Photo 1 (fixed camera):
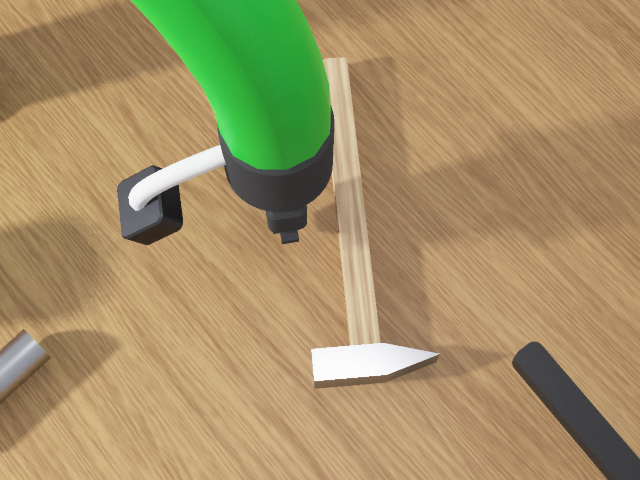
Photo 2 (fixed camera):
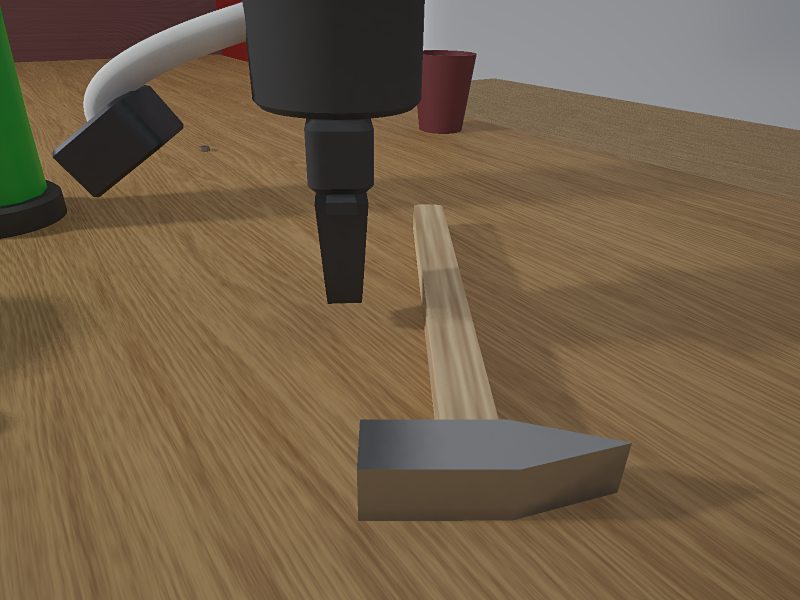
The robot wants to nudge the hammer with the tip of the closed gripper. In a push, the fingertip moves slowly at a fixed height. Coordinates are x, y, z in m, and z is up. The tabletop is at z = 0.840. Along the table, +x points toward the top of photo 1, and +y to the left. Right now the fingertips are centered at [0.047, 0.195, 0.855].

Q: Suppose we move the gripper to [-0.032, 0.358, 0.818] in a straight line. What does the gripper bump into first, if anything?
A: The table
